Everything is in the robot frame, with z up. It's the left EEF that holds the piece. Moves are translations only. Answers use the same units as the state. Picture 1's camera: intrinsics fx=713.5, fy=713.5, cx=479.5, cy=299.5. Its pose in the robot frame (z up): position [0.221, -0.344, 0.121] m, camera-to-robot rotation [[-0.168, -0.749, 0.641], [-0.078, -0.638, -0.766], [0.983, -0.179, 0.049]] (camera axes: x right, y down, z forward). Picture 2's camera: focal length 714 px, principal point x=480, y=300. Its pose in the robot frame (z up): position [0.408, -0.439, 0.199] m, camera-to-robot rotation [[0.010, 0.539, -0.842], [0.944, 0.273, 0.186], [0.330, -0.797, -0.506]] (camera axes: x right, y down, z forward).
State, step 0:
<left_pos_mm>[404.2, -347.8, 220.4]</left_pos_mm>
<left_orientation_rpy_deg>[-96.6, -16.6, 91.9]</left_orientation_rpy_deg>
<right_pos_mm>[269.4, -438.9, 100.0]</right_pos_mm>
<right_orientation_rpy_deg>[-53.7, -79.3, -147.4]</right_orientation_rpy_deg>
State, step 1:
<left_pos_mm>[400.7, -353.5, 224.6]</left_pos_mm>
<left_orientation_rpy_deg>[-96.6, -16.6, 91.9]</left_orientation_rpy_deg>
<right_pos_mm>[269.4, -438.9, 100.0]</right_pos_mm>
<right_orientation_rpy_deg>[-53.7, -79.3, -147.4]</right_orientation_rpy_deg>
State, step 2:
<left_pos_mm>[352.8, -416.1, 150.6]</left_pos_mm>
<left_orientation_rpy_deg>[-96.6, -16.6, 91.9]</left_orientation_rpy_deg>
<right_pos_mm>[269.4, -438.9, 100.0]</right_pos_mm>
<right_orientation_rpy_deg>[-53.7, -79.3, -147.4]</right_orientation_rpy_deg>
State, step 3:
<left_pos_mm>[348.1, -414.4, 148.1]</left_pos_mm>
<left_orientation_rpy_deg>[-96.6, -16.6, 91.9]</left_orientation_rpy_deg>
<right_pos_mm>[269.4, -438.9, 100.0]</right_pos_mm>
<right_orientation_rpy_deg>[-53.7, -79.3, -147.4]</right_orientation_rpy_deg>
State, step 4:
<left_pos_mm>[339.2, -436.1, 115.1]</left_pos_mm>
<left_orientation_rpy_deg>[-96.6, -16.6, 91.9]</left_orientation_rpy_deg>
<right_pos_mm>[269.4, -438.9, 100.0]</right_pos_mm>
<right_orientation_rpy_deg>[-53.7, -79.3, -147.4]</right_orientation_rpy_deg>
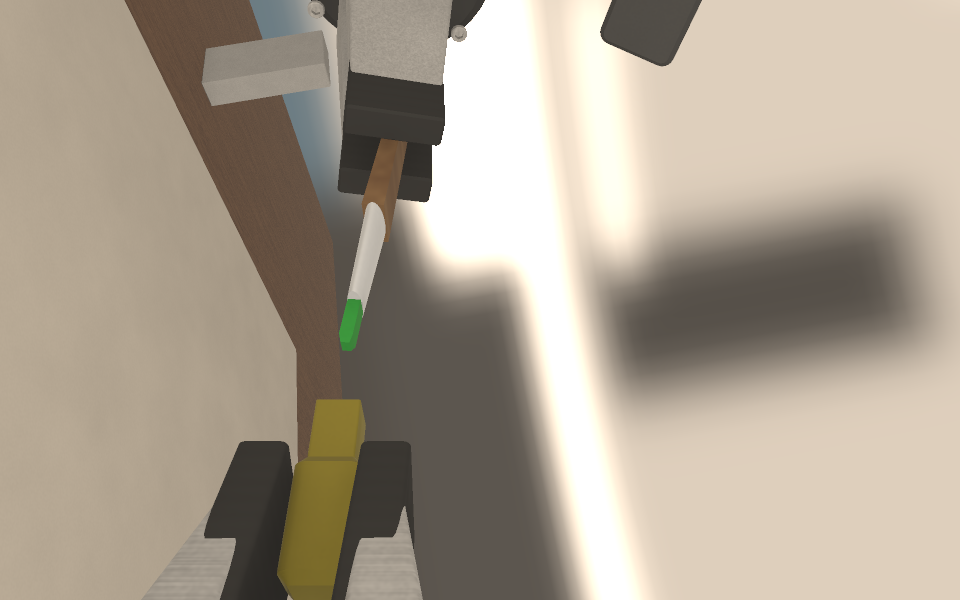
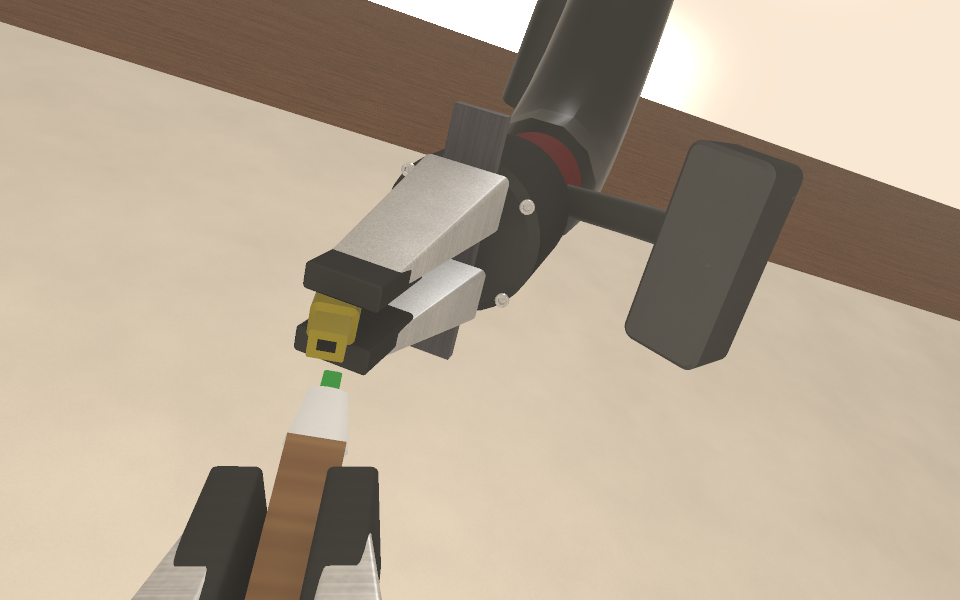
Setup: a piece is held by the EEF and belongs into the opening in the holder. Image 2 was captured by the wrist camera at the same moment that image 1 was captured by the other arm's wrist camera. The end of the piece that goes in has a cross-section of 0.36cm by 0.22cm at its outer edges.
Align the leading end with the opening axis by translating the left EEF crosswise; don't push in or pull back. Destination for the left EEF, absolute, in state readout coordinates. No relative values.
[339.2, -438.9, 115.0]

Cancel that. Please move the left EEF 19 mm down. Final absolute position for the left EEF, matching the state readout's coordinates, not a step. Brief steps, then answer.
Now at [339.2, -436.1, 115.1]
Move by [0.0, 0.0, -19.0]
x: 339.2 + 0.0 = 339.2
y: -436.1 + 0.0 = -436.1
z: 115.1 - 19.0 = 96.1
Final answer: [339.2, -436.1, 96.1]
